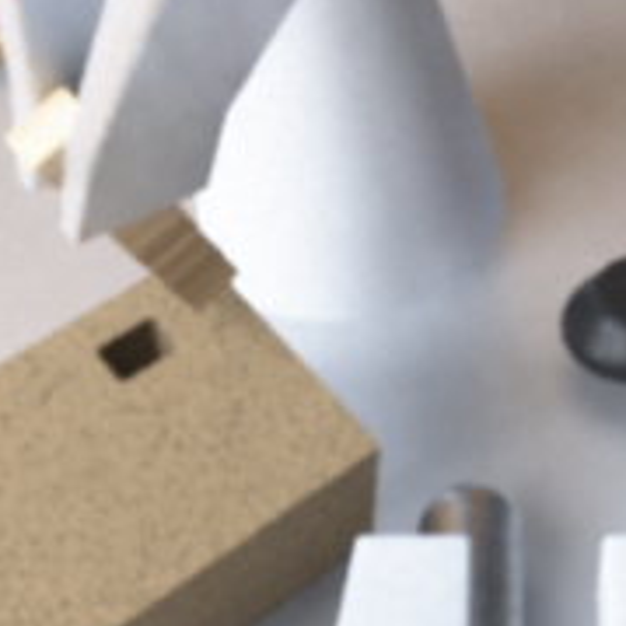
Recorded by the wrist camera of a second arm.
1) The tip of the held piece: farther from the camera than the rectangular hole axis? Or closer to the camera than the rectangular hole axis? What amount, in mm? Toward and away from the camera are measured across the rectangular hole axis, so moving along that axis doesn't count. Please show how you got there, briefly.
Tip at (208, 281), rectangular hole at (137, 348)
Gap along the axis ≈ 9.1 mm
Pushed straight in, it lands at (211, 311)
Its miss has a component of 26.9 px farther from the camera
Scale that way ≈ 5.03 px/mm
Offset = 26.9 / 5.03 = 5.3 mm
Answer: farther, 5.3 mm
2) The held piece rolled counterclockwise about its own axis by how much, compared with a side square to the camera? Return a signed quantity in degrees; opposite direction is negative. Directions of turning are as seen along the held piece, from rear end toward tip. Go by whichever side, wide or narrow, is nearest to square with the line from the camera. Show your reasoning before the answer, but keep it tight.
Across its tip, its midline runs from (184, 302) to (231, 260)
Square to the camera, that would run from (186, 303) to (230, 259)
So it's rolled about 4° clockwise
Answer: -4
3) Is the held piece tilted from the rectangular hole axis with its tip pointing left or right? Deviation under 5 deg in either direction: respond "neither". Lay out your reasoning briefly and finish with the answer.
Tip at (208, 281)
50 mm back along its center line: (72, 150)
If it were straight, that would be at (187, 72)
The difference has a component of 124.1 px left
At about 7.6 px/mm, that's 124.1 / 7.6 = 16.3 mm
Its rear end leans asin(16.3 / 50) = 19° that way, so its tip points right
Answer: right
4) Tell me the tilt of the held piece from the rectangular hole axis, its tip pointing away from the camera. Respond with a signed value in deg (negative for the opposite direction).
10
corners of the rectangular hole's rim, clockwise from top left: (93, 350), (153, 314), (181, 346), (121, 383)
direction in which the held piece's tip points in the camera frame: [0.18, 0.29, 0.94]
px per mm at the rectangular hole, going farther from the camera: 5.1
